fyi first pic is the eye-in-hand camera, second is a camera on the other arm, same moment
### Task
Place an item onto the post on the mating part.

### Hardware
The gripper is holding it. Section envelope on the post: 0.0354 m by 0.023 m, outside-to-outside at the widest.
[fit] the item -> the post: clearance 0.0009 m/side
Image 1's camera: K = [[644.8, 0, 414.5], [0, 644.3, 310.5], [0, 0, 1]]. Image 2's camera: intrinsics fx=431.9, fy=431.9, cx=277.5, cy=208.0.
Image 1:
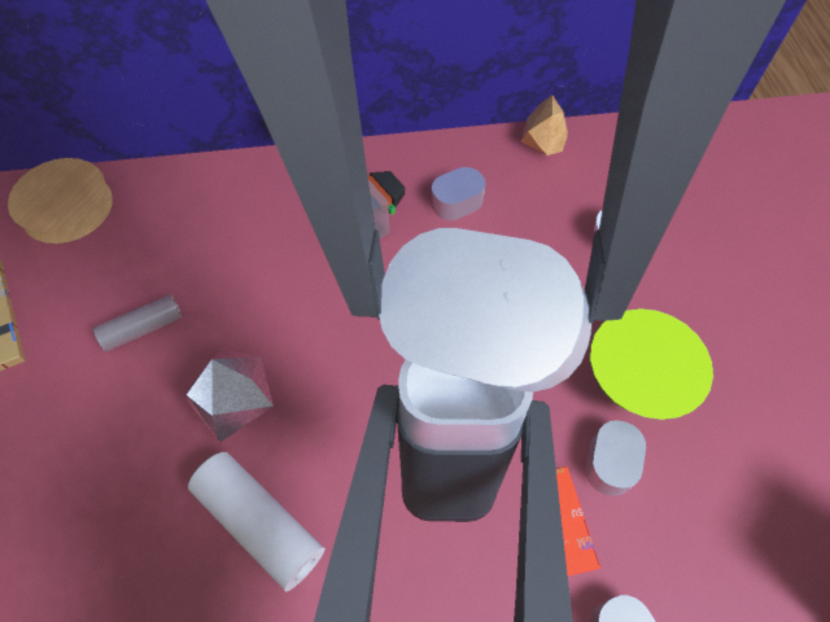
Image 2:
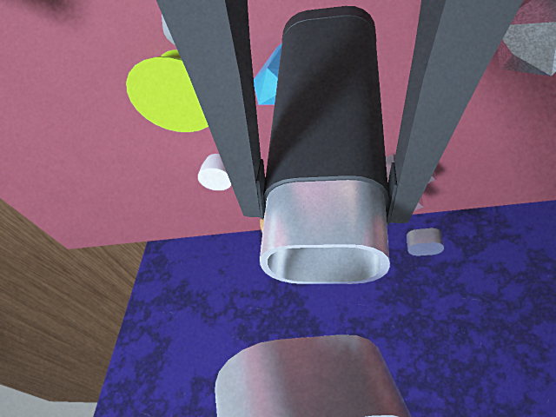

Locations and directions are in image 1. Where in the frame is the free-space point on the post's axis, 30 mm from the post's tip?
[474, 328]

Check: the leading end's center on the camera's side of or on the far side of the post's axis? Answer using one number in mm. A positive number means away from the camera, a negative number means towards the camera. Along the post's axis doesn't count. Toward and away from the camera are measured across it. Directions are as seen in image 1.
3.8

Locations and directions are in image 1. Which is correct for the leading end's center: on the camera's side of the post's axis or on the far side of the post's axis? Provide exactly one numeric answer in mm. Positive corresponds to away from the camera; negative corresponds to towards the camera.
3.8

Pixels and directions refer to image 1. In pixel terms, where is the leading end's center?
[497, 320]

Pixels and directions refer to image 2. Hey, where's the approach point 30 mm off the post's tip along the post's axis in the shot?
[321, 379]

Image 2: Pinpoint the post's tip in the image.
[323, 265]

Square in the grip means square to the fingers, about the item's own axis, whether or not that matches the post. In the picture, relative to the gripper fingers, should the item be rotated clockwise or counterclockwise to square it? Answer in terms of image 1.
It should be rotated counterclockwise.

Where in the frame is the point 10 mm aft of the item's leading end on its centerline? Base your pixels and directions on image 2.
[310, 415]

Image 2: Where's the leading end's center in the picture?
[300, 377]

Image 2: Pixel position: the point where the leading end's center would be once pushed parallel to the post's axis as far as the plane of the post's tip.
[305, 270]

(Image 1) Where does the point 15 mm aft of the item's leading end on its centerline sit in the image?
[481, 308]

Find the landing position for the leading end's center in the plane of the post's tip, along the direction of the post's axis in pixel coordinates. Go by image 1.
[485, 373]

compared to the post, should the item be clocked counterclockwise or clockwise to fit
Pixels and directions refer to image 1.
counterclockwise

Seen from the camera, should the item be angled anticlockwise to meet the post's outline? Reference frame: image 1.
Yes

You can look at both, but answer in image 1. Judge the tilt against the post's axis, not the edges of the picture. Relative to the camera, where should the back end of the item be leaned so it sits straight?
Away from the camera

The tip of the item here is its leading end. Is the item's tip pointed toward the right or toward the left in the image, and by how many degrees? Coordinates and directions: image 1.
Toward the right, 14°

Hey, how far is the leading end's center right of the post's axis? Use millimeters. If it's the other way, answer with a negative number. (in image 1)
4.6

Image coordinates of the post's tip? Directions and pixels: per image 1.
[465, 383]

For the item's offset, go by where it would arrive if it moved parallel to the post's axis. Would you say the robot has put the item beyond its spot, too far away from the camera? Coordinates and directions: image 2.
Yes

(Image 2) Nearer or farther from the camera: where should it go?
nearer
